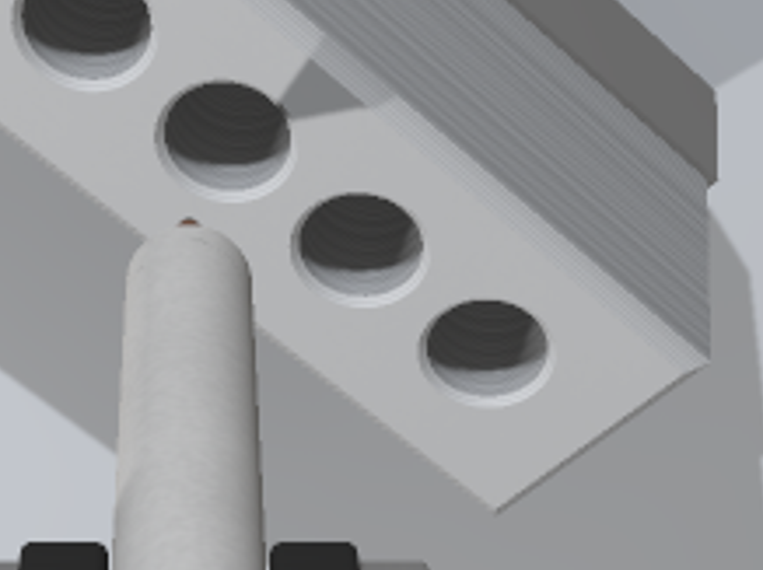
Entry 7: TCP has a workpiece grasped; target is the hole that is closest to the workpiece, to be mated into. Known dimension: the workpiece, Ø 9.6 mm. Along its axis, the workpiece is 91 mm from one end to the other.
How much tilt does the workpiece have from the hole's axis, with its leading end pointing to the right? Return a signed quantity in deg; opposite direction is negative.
-4
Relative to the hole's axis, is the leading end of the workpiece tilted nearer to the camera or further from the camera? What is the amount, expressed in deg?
15° further
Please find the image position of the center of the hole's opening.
[226, 142]
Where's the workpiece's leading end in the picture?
[189, 222]
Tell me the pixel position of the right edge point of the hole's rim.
[288, 155]
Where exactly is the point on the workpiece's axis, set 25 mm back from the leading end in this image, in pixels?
[189, 349]
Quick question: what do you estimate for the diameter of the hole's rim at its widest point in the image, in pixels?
128
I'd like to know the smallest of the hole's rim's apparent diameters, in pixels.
107
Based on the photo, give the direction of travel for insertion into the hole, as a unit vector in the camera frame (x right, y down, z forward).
[0.12, -0.71, 0.69]
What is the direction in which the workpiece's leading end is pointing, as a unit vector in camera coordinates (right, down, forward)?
[0.00, -0.52, 0.85]
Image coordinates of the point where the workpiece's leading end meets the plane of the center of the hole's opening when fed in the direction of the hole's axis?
[206, 141]
